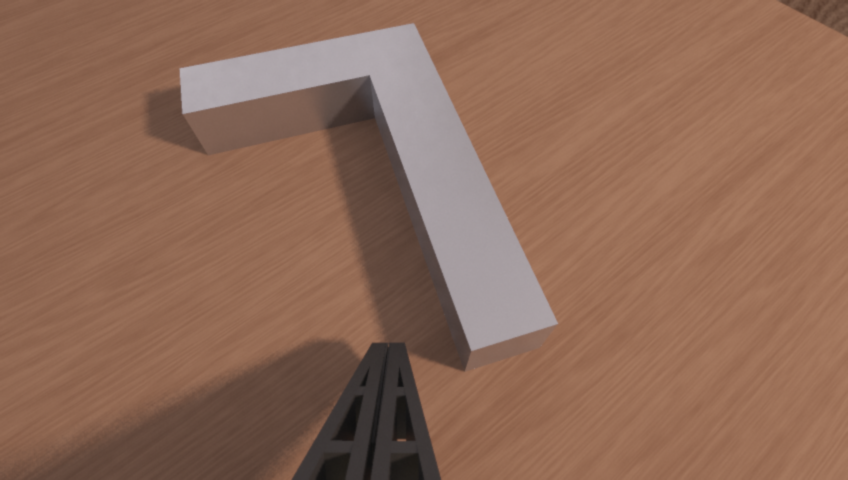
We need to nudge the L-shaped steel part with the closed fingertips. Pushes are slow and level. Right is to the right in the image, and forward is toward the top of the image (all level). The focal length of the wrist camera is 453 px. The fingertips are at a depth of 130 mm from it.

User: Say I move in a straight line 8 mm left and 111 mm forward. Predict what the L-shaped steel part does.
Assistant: It slides along with almost no turn.

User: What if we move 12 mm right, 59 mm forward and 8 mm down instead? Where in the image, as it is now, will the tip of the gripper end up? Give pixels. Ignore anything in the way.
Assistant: (427, 204)
